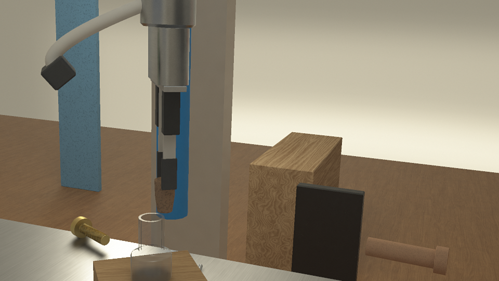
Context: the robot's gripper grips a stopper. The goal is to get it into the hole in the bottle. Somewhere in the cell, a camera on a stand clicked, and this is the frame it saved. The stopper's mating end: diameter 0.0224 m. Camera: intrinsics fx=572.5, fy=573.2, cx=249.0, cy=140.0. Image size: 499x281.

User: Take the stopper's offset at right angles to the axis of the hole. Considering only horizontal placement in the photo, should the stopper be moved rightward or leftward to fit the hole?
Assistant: It should be moved leftward.
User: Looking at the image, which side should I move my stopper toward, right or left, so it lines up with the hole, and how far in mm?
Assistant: Left, 15 mm
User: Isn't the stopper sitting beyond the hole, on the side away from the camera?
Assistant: Yes
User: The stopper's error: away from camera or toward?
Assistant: Away from the camera.
